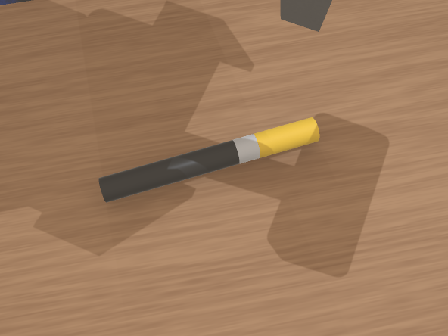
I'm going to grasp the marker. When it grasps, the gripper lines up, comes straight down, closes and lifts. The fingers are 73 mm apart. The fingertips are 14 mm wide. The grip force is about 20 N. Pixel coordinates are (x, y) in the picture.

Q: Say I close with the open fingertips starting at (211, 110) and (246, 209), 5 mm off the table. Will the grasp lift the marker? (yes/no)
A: yes
